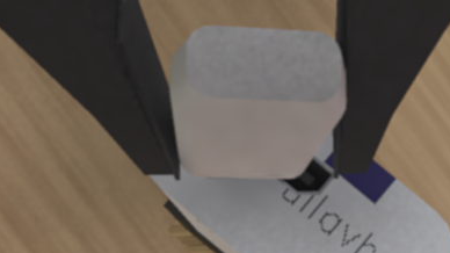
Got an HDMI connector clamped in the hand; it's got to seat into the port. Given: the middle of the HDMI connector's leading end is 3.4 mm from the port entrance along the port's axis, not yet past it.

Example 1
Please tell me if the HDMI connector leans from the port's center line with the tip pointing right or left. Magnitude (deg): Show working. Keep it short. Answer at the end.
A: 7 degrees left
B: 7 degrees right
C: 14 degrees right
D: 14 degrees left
Tip at (240, 163)
30 mm back along its center line: (254, 105)
If it were straight, that would be at (211, 85)
The difference has a component of 37.0 px right
At about 9.89 px/mm, that's 37.0 / 9.89 = 3.7 mm
Its upper end leans asin(3.7 / 30) = 7° that way, so its tip points left
Answer: A
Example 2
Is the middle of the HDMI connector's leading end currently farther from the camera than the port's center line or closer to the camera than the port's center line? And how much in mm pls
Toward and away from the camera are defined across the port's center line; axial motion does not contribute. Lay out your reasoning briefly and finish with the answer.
Tip at (240, 163), port at (281, 156)
Gap along the axis ≈ 3.4 mm
Pushed straight in, it lands at (242, 169)
Its miss has a component of 3.5 px closer to the camera
Scale that way ≈ 6.87 px/mm
Offset = 3.5 / 6.87 = 0.5 mm
Answer: 0.5 mm closer
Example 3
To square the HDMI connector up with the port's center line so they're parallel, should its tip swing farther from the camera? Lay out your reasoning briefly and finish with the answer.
If it were straight, the HDMI connector would be seen about 16° from end-on
It's seen about 11° from end-on
Its upper end leans 16 - 11 = 5° closer to the camera, so its tip points farther from the camera
Answer: No
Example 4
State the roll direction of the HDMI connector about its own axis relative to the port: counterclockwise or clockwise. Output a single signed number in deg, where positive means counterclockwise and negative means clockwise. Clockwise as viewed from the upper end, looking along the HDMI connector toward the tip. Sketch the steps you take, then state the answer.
Across its tip, its midline runs from (189, 161) to (290, 164)
Matched to the port, that would run from (201, 129) to (278, 196)
So it's rolled about 41° counterclockwise
Answer: 41
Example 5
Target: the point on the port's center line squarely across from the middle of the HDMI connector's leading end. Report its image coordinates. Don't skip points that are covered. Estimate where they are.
(280, 149)
